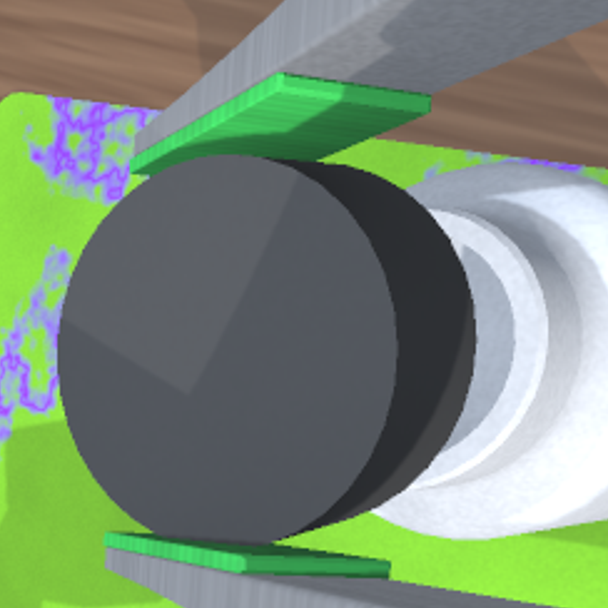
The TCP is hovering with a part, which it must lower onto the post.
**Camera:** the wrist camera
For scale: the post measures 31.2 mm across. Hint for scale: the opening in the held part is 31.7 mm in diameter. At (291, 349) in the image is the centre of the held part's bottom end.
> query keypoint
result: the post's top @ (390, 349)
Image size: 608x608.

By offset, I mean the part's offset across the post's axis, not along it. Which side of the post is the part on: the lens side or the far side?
the far side
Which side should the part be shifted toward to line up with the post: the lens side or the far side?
the lens side
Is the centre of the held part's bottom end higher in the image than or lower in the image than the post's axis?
Lower
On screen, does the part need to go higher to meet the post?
Yes
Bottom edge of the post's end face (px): (368, 483)
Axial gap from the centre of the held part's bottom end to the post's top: 18 mm
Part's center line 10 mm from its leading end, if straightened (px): (234, 345)
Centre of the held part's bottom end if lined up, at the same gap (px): (301, 342)
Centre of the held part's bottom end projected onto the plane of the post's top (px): (380, 356)
